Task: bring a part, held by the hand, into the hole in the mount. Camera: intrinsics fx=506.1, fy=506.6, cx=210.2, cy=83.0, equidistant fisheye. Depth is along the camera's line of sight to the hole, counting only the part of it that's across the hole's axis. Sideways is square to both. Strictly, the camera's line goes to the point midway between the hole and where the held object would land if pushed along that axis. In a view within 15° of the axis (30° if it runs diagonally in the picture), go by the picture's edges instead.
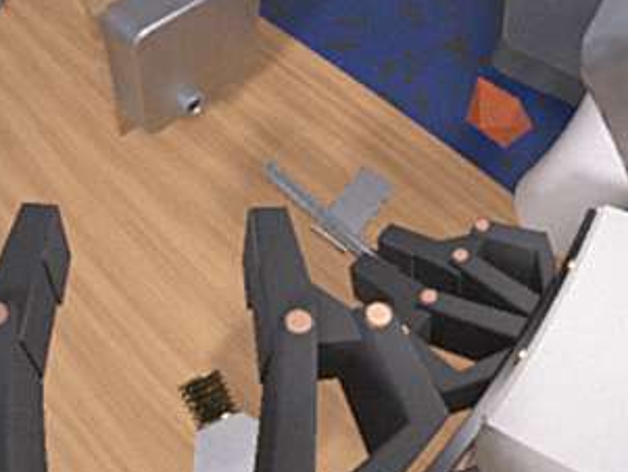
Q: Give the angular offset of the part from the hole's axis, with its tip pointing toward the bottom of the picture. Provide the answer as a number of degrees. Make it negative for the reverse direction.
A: 0

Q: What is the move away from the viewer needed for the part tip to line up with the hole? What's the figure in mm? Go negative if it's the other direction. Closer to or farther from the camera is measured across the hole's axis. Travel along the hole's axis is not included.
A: -0.1

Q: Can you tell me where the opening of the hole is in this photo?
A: (195, 106)

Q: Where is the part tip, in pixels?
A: (266, 168)

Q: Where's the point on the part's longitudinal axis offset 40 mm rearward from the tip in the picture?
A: (344, 234)

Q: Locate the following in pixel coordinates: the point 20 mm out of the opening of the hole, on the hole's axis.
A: (227, 134)

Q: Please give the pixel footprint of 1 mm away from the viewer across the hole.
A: 1.2

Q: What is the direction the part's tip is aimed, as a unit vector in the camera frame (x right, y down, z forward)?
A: [-0.67, -0.55, 0.50]

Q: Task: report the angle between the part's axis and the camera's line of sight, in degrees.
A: 71°

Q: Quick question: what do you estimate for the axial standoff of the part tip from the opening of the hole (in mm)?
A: 42.0 mm

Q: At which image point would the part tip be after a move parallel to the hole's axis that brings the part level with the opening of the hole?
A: (195, 106)
